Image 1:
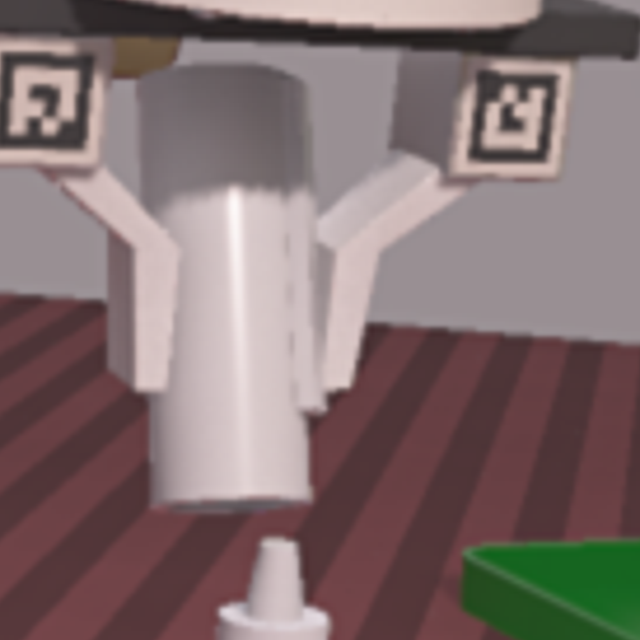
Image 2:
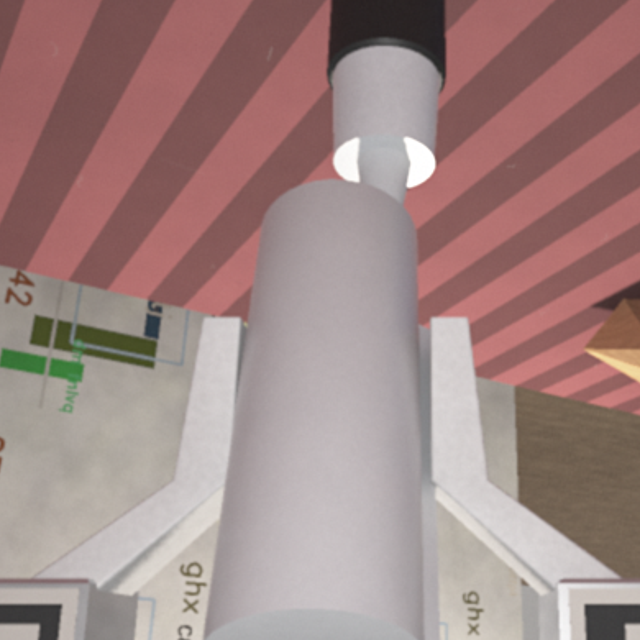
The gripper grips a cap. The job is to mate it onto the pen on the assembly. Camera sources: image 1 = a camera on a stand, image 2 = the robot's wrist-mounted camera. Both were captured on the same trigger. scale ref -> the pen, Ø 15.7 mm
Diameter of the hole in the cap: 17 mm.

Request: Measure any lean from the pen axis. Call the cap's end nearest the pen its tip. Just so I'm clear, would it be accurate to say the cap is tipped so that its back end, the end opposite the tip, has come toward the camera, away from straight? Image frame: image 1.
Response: No
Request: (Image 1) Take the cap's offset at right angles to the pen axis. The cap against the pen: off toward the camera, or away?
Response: away
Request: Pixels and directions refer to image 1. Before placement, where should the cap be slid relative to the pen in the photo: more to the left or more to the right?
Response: It should be slid more to the right.
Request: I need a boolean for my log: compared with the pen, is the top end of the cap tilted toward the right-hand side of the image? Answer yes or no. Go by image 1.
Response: no
